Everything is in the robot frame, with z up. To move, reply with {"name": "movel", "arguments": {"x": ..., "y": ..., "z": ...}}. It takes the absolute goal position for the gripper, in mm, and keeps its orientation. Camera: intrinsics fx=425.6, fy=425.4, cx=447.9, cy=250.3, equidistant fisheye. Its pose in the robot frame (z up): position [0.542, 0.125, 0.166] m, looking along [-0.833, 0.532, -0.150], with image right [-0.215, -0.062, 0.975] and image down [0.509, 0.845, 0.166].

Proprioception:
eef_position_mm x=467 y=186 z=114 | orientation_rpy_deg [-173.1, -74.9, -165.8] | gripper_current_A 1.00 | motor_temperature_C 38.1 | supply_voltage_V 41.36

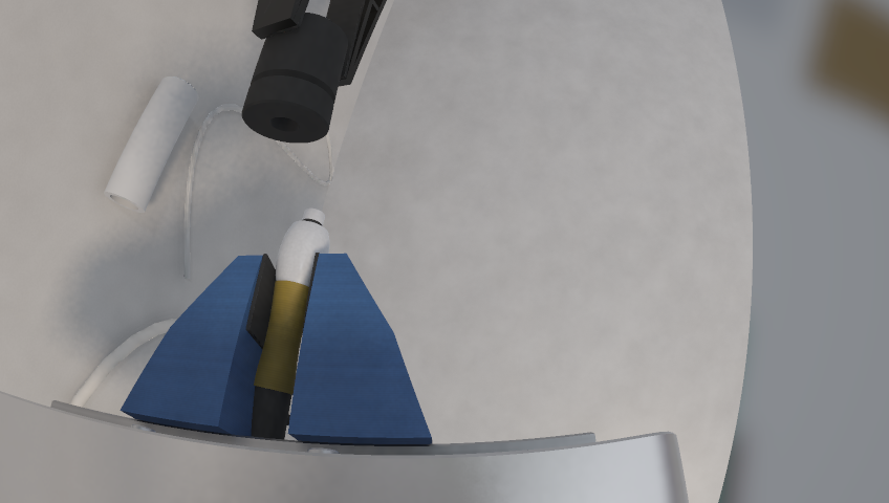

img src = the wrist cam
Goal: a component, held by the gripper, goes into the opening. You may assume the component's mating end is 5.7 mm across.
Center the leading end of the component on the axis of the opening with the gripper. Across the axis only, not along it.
{"name": "movel", "arguments": {"x": 489, "y": 164, "z": 119}}
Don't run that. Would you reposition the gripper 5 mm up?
{"name": "movel", "arguments": {"x": 467, "y": 186, "z": 119}}
